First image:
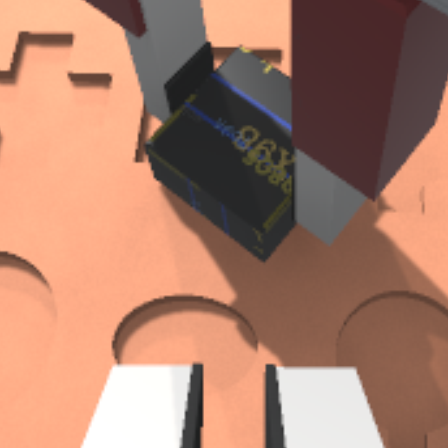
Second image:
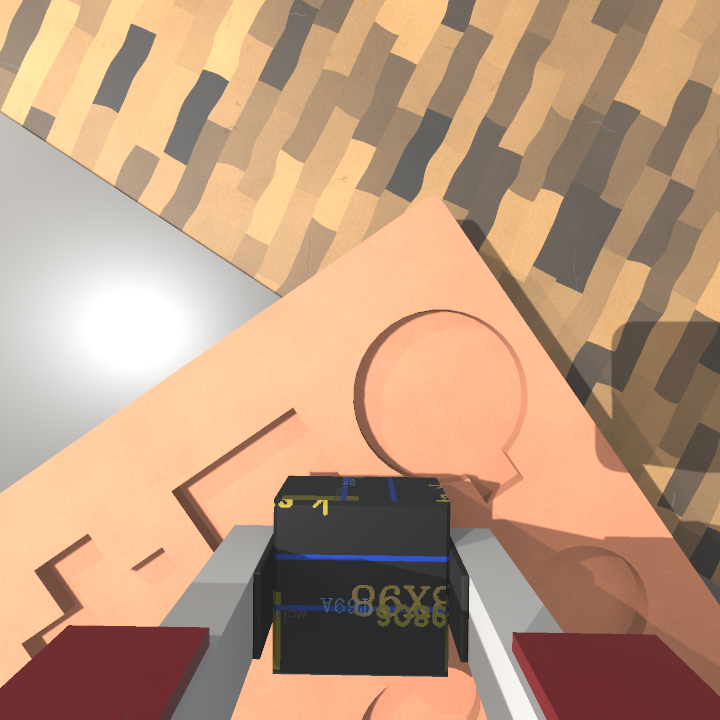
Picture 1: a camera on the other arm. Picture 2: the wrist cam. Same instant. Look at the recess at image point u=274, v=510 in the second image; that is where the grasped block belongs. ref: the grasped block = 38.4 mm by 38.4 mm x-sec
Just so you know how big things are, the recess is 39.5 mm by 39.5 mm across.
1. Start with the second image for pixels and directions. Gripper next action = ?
Twist the grasped block 35° anticlockwise, as seen from its tail end. Move the grasped block 24.8 mm to the left and 3.1 mm toward the viewer. Then push it straight in.
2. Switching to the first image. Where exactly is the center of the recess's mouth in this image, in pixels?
(210, 103)
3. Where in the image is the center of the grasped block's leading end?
(253, 168)
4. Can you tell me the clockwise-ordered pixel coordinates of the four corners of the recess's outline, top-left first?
(152, 45), (282, 49), (275, 169), (133, 162)
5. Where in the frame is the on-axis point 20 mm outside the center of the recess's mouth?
(204, 66)
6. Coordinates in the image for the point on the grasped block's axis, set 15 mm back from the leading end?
(250, 142)
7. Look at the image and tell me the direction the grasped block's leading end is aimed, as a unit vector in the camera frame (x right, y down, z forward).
[0.06, 0.55, 0.83]
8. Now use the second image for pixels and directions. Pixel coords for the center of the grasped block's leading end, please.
(361, 548)
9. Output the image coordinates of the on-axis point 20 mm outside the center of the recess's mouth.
(256, 541)
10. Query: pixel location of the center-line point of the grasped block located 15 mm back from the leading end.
(361, 576)
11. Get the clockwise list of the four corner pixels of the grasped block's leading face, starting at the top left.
(292, 478), (432, 479), (430, 619), (290, 616)
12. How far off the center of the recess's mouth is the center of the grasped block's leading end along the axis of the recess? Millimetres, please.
1.9 mm
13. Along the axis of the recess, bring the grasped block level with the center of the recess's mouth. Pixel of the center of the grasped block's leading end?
(361, 545)
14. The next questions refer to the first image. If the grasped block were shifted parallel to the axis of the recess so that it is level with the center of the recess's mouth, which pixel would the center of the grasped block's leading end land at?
(253, 171)
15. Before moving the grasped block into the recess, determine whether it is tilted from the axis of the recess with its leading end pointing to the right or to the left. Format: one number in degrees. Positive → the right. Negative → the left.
0
